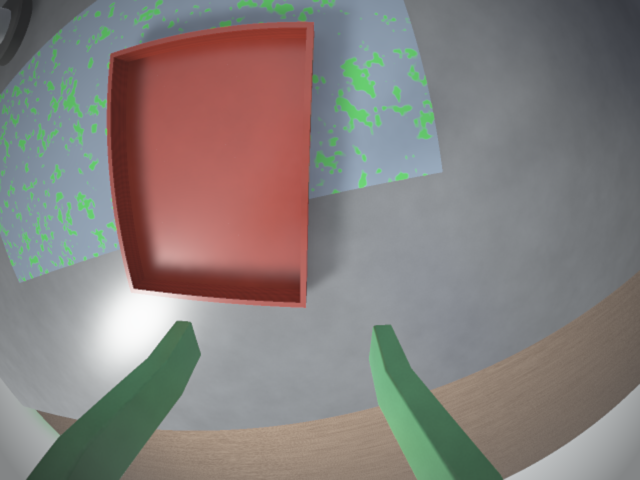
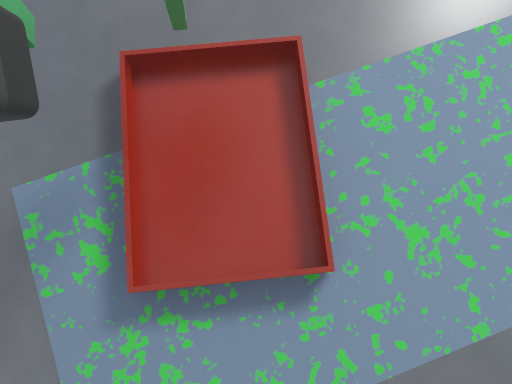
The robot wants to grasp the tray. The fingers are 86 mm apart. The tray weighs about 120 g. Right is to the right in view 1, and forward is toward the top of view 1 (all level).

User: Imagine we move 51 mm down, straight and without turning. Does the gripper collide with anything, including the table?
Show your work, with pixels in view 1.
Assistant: Path of the gripper's tip: (280, 344) to (289, 291)
Height above the table: 88 mm to 36 mm
Nothing is in the way.
Answer: No

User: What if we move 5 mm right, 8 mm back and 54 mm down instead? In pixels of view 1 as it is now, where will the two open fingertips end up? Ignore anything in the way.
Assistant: (234, 297) and (364, 298)

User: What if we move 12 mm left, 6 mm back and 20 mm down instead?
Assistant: (192, 323) and (342, 327)
